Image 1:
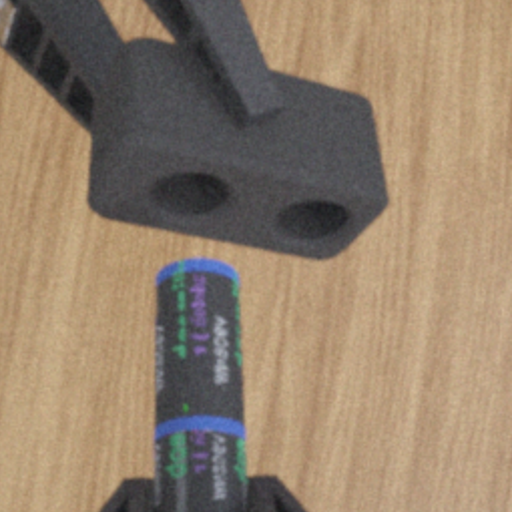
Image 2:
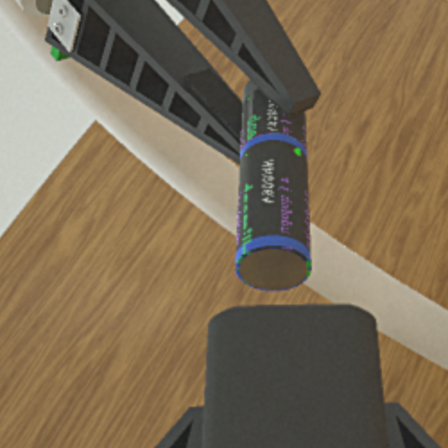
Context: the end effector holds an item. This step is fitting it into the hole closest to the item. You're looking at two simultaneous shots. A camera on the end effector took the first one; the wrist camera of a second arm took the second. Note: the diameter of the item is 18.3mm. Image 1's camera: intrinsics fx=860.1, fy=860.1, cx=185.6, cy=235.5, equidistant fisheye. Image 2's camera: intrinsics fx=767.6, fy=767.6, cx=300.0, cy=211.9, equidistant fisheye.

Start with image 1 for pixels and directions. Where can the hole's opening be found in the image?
[189, 200]
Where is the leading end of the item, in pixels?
[197, 278]
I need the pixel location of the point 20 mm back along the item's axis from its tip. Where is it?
[198, 362]
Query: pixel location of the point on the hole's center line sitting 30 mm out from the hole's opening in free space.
[191, 312]
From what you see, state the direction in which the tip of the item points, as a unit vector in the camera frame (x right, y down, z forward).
[-0.01, -0.85, 0.53]
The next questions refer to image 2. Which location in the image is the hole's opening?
[295, 357]
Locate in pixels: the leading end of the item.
[273, 270]
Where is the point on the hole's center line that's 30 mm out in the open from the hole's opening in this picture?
[292, 250]
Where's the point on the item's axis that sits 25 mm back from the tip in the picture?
[273, 193]
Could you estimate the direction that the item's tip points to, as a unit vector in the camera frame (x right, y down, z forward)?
[0.02, 0.75, -0.66]
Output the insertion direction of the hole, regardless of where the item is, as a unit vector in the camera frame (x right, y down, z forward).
[0.02, 0.75, -0.66]
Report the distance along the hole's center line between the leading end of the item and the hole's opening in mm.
23.8 mm
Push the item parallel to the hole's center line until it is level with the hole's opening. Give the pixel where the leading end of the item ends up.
[273, 356]
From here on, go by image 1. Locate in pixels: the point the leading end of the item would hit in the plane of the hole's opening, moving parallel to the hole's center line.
[195, 189]
